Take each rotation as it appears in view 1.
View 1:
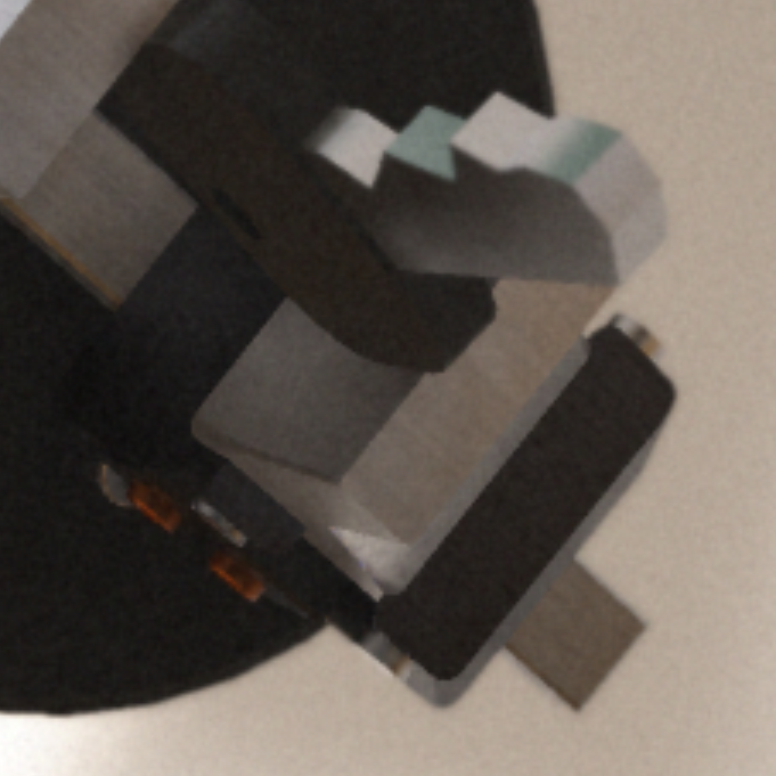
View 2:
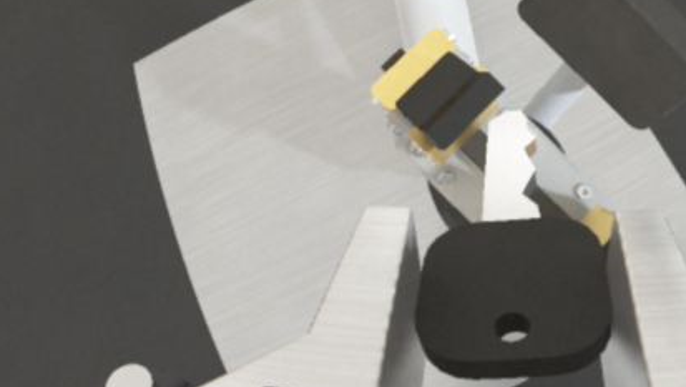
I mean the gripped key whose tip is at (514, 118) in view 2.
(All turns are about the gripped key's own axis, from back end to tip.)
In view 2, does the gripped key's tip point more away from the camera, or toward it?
Away

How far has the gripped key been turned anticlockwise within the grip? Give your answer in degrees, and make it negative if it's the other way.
-6
